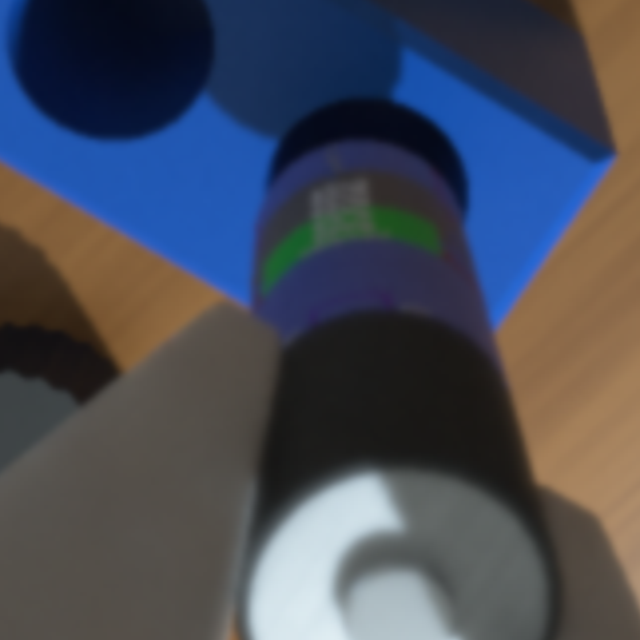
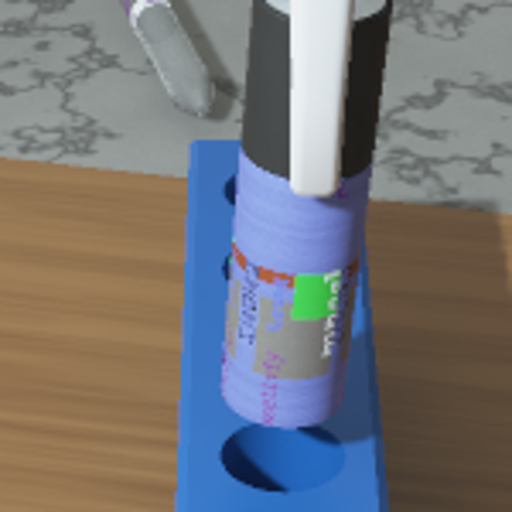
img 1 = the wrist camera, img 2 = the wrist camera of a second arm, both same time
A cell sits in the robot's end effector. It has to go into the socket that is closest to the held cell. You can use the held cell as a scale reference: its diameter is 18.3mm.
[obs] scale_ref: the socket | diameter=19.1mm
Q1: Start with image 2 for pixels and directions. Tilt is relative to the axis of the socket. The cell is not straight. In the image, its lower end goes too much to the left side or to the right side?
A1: left
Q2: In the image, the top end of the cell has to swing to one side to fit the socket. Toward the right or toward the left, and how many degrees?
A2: Toward the left, 4°
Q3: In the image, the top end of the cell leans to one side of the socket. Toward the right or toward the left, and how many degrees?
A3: Toward the right, 4°
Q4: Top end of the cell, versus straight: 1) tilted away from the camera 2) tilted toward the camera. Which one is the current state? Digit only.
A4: 2
